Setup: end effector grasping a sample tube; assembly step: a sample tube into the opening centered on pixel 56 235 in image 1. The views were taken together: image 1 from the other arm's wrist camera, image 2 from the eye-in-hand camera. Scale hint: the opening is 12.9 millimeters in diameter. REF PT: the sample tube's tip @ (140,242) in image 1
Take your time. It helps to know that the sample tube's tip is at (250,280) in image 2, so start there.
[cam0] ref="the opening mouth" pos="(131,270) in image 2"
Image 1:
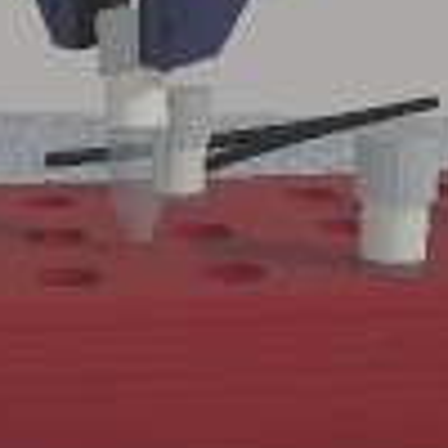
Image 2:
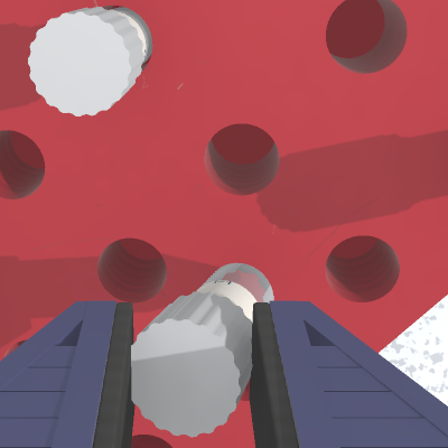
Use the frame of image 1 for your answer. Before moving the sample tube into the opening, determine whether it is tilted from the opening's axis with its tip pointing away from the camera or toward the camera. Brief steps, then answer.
If it were straight, the sample tube would be seen about 75° from end-on
It's seen about 90° from end-on
Its back end leans 90 - 75 = 15° away from the camera, so its tip points toward the camera
Answer: Toward
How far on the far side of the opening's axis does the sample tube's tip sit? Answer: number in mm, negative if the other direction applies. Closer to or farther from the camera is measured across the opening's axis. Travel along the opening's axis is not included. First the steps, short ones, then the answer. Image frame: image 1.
Image 1: tip at (140,242), opening at (56,235)
Image 2: tip at (250,280), opening at (131,270)
Let g be the gap along the axis, d the offset away from image 1's camera, and s the offset to the right in image 1
s ≈ 16.1 mm
In image 1 it looks -1.6 mm out along the axis: 0.97 g + 0.25 d - 0.01 s = -1.6
In image 2 it looks 20.2 mm across the axis (right is positive): -0.89 d + 0.46 s = 20.2
Solving: g = 2.2 mm, d = -14.4 mm
Answer: -14.4
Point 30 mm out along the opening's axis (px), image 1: (54,86)
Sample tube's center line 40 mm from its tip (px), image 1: (134,30)
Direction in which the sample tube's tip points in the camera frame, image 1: [0.03, 1.00, -0.01]
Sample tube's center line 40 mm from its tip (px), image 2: (189,366)
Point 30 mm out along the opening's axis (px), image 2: (95,363)
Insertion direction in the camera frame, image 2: [0.09, -0.26, 0.96]
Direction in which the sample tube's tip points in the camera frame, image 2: [0.28, -0.07, 0.96]
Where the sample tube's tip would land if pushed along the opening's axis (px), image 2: (250,275)
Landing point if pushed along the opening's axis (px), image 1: (140,254)
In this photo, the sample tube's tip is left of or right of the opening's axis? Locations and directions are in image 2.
Right
